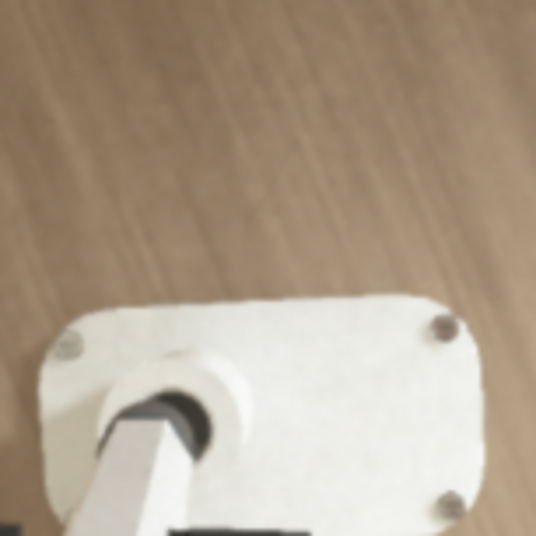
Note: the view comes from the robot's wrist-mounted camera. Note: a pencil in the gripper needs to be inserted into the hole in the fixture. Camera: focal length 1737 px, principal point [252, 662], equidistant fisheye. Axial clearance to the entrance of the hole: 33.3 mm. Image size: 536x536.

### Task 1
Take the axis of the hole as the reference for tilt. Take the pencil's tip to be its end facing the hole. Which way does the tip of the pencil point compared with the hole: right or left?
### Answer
Left
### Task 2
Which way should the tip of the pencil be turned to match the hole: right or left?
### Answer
Right
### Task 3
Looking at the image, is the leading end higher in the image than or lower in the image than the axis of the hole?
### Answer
Higher
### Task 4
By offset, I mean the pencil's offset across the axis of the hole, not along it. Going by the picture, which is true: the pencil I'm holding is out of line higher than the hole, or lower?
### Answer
higher
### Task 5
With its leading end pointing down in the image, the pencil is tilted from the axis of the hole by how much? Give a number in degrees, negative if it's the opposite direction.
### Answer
-5
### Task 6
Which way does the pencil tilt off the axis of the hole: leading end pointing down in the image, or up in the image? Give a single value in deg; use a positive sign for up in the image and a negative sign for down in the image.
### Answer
5
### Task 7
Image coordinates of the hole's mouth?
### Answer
[170, 431]
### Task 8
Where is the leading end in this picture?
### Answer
[148, 444]
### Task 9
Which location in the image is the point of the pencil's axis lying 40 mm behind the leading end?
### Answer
[128, 513]
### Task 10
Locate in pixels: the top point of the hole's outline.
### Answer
[170, 390]
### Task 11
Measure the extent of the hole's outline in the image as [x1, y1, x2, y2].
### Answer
[130, 390, 211, 471]
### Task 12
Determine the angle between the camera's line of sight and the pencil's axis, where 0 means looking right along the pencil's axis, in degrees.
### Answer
10°
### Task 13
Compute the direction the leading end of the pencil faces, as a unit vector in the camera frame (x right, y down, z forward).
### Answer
[-0.01, -0.29, 0.96]
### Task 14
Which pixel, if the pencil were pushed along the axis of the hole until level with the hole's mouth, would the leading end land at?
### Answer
[170, 423]
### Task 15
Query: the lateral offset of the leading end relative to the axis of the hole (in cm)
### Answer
0.10 cm
